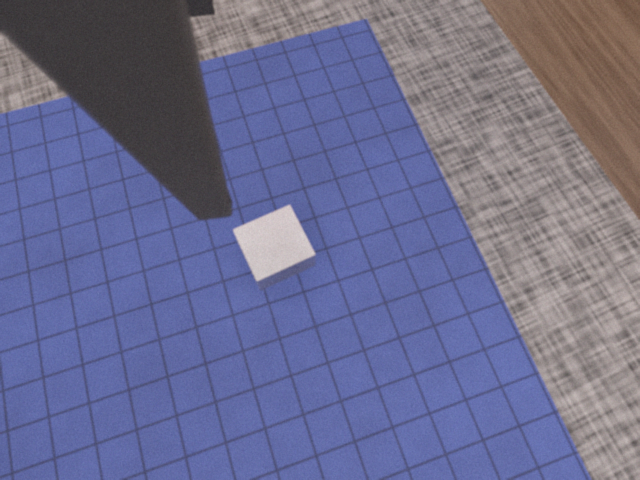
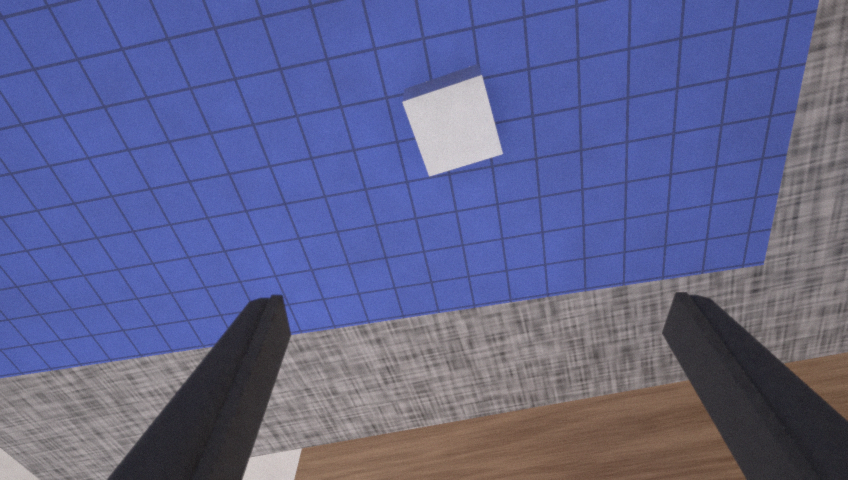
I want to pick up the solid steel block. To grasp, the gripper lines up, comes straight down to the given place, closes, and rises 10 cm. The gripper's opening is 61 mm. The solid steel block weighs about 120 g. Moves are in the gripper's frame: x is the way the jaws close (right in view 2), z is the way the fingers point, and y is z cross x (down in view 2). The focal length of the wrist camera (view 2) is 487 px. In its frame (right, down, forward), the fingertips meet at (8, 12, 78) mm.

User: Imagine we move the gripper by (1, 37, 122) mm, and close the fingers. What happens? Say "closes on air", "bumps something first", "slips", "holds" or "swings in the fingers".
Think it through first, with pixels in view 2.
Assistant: Open fingertips: (376, 185) and (524, 184)
Their height above the table: 8 mm
Way in: clear.
Between the pads: nothing. They close 4 mm to the side of it.
Answer: closes on air
